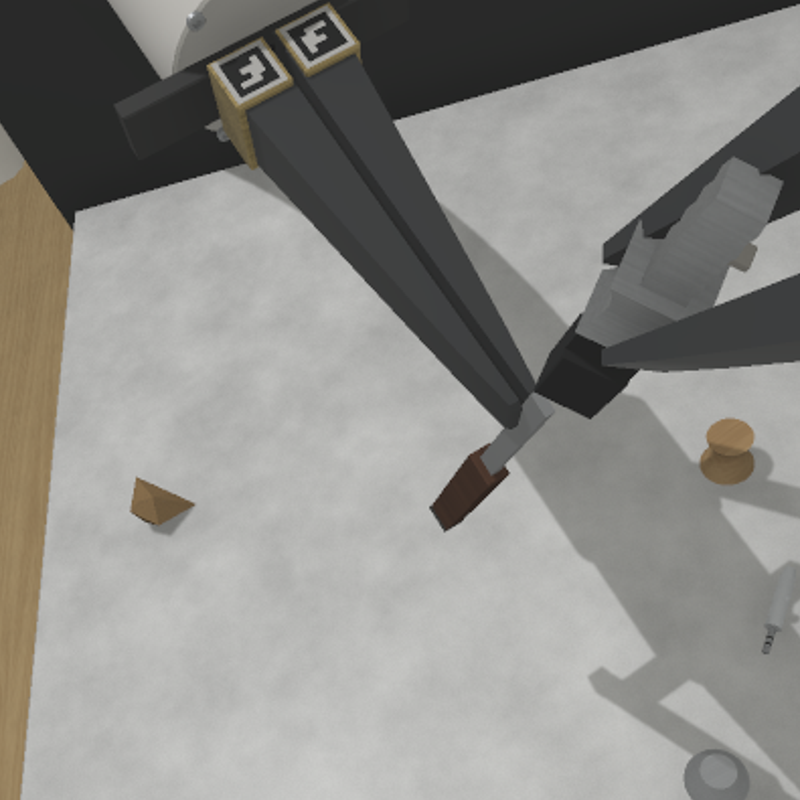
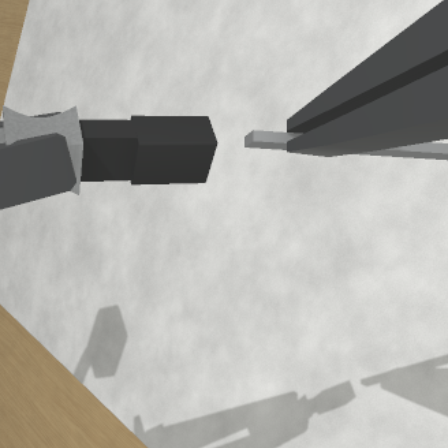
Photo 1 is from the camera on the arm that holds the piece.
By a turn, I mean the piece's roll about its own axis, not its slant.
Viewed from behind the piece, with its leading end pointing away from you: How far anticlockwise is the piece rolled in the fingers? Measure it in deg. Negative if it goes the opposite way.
-24

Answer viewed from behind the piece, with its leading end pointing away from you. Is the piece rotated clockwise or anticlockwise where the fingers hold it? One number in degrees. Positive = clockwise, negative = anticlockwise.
24

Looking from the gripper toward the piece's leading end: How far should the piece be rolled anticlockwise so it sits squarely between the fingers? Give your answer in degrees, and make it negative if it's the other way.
24
